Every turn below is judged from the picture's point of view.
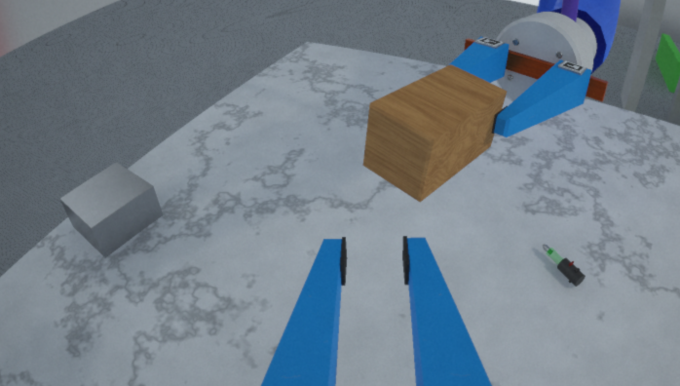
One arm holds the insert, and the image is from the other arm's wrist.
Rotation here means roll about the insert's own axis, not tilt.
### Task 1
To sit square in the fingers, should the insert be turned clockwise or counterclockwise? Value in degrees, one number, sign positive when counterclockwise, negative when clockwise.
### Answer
7
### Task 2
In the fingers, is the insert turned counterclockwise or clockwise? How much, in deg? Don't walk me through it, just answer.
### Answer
clockwise, 7°
